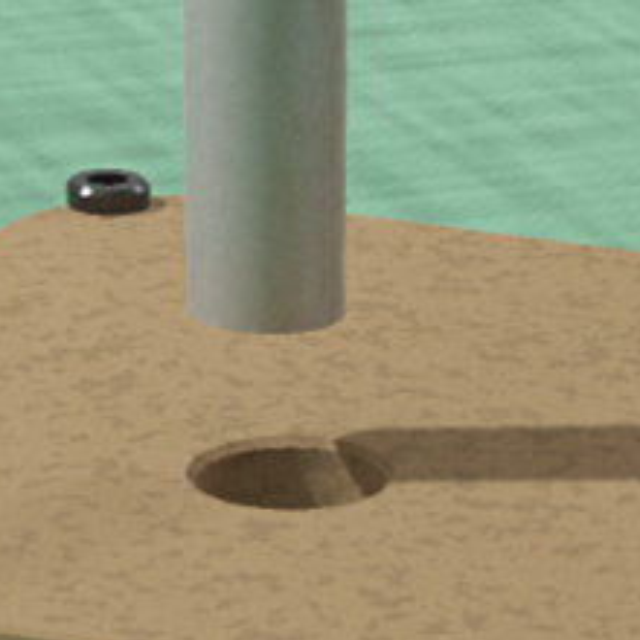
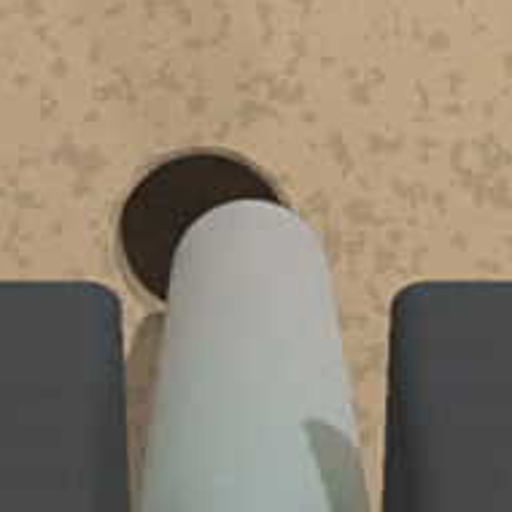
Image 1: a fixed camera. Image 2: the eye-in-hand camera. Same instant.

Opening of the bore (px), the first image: (291, 471)
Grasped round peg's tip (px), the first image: (266, 309)
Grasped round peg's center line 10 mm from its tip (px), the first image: (265, 163)
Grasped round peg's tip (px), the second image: (250, 280)
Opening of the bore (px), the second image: (202, 244)
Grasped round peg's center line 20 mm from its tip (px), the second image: (251, 382)
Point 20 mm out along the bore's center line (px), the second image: (192, 319)
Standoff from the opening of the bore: 10 mm
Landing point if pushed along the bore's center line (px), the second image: (250, 244)
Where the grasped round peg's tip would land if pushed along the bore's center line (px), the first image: (271, 454)
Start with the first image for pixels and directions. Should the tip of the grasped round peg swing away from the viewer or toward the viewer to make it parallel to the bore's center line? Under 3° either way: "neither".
neither
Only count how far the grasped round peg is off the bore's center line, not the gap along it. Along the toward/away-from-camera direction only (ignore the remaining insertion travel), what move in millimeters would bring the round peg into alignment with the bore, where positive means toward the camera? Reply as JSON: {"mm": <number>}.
{"mm": 3}
